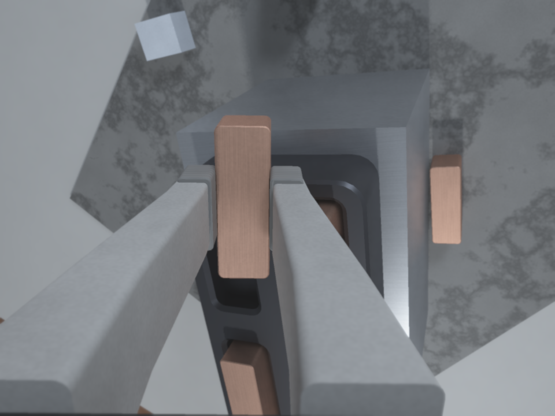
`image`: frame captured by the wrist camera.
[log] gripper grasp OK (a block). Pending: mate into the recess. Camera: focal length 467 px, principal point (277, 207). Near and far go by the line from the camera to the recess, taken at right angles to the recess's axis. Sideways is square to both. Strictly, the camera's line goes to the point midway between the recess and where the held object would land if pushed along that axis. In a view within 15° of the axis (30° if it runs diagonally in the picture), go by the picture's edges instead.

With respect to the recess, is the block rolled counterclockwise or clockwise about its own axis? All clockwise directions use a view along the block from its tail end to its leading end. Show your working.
Across its leading end, its midline runs from (223, 186) to (270, 187)
Matched to the recess, that would run from (223, 189) to (270, 184)
So it's rolled about 7° clockwise
=> Clockwise
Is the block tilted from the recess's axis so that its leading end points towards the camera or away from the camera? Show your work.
Leading end at (246, 187)
20 mm back along its center line: (243, 205)
If it were straight, that would be at (222, 211)
The difference has a component of 16.0 px towards the camera
At about 2.46 px/mm, that's 16.0 / 2.46 = 6.5 mm
Its tail end leans asin(6.5 / 20) = 19° that way, so its leading end points away from the camera
=> Away
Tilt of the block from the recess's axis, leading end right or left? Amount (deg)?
11° left
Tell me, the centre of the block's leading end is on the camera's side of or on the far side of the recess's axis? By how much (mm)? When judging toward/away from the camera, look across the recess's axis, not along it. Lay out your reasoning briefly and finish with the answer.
Leading end at (246, 187), recess at (225, 257)
Gap along the axis ≈ 8.8 mm
Pushed straight in, it lands at (256, 177)
Its miss has a component of 79.6 px towards the camera
Scale that way ≈ 1.97 px/mm
Offset = 79.6 / 1.97 = 40.4 mm
=> 40.4 mm to the camera's side
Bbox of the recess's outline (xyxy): [190, 197, 258, 313]
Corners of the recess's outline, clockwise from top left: (190, 197), (237, 199), (258, 313), (215, 307)
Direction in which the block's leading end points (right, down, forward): [0.00, -0.34, 0.94]
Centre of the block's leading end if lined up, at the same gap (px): (216, 268)
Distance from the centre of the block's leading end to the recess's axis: 42.3 mm
